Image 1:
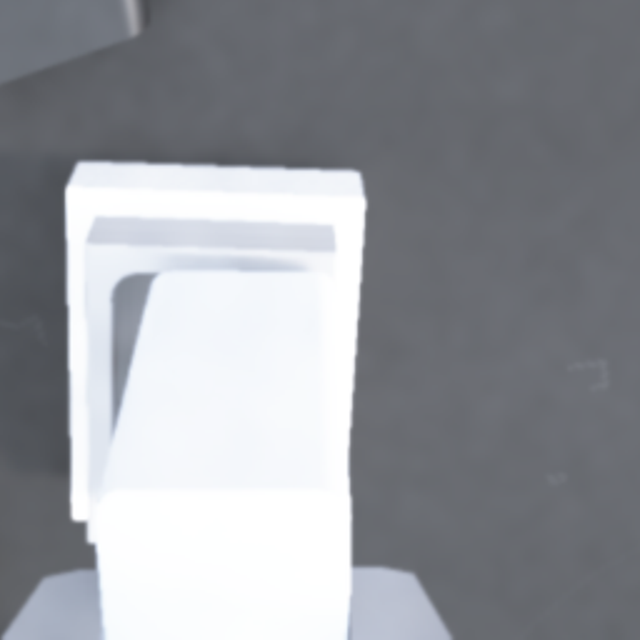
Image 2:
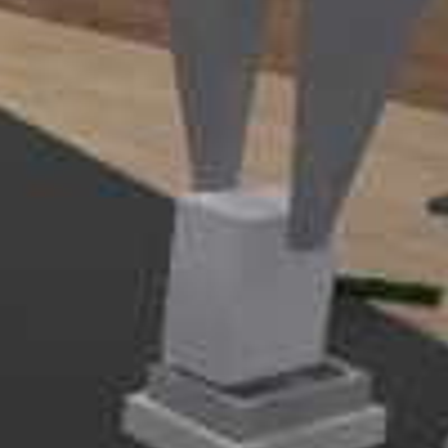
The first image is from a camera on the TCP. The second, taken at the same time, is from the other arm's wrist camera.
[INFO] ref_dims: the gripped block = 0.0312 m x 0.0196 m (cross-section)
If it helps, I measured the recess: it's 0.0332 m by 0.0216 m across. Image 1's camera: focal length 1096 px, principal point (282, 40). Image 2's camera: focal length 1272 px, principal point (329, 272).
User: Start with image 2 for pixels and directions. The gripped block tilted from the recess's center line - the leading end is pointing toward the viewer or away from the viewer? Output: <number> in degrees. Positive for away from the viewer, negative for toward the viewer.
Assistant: 0.6
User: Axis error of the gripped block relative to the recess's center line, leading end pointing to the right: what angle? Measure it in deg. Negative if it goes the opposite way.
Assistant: -0.7
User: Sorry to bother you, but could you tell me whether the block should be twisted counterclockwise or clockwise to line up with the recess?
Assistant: Clockwise
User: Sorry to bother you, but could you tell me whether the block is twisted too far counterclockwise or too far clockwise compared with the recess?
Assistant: Counterclockwise
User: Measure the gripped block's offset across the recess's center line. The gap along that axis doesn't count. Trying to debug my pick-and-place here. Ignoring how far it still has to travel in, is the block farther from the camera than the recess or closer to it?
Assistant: Farther
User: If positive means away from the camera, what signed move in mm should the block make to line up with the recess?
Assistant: -1.2 mm
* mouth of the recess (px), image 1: (207, 406)
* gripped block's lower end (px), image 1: (244, 396)
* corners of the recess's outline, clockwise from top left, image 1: (110, 271), (310, 278), (297, 530), (112, 525)
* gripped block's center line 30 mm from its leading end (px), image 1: (228, 612)
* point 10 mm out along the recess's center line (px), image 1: (201, 465)
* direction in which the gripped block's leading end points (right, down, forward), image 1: [0.01, -0.30, 0.96]
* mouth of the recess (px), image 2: (263, 369)
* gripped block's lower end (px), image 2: (242, 359)
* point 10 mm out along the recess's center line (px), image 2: (268, 324)
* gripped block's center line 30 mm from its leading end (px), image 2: (259, 222)
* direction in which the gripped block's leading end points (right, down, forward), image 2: [-0.14, 0.96, 0.26]
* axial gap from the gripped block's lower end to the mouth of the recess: 1.3 mm
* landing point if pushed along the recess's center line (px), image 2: (241, 365)
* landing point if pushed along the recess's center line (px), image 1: (245, 389)
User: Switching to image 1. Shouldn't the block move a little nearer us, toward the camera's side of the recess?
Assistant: No
